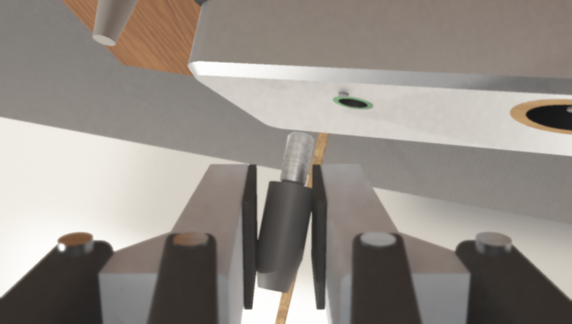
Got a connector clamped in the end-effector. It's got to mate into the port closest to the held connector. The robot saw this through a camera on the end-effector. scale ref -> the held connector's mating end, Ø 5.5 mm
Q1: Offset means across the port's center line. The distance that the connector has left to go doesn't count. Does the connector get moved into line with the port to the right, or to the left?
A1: right
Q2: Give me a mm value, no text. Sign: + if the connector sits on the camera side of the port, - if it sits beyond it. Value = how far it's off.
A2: -6.3
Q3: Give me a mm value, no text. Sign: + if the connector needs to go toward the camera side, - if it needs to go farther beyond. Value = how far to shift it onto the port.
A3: 6.3
